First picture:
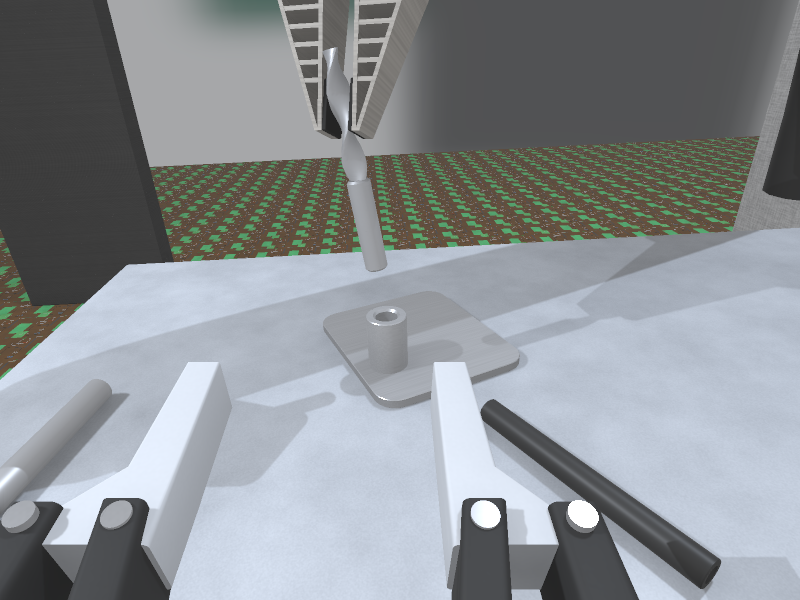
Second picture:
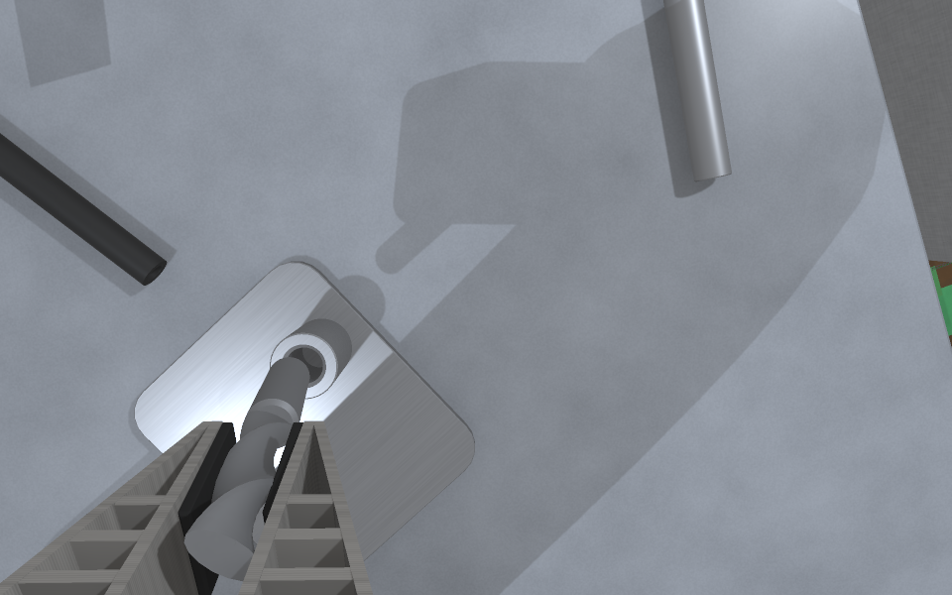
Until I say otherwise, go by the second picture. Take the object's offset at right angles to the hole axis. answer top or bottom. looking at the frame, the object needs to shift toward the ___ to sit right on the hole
bottom

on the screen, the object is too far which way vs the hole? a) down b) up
b

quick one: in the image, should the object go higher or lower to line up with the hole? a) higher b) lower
b

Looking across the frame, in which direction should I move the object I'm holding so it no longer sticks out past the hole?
To the left.

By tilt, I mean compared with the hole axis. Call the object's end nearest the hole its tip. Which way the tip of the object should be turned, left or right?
It should be turned to the right.

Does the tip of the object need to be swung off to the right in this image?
Yes.

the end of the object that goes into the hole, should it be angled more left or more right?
right
